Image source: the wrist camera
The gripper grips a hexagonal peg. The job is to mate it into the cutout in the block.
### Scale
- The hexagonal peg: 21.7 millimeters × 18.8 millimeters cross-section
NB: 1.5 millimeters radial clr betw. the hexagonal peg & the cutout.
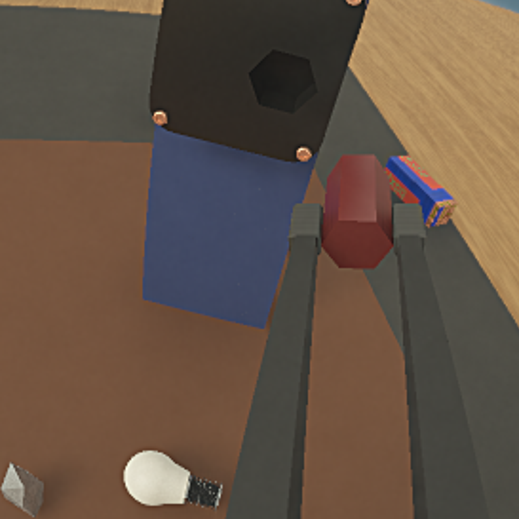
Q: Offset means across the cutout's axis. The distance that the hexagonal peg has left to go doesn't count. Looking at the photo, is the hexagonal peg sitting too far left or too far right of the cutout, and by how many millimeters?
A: Too far right, 30.5 mm
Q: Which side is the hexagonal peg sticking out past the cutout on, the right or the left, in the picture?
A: right
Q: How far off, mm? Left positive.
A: -30.5 mm
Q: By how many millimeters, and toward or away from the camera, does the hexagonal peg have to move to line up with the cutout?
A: 25.0 mm toward the camera.
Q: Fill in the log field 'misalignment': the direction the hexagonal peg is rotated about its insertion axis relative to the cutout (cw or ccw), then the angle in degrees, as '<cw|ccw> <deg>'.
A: ccw 17.7
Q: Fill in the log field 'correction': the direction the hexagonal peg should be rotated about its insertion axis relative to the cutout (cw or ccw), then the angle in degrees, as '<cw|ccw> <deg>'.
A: cw 17.7
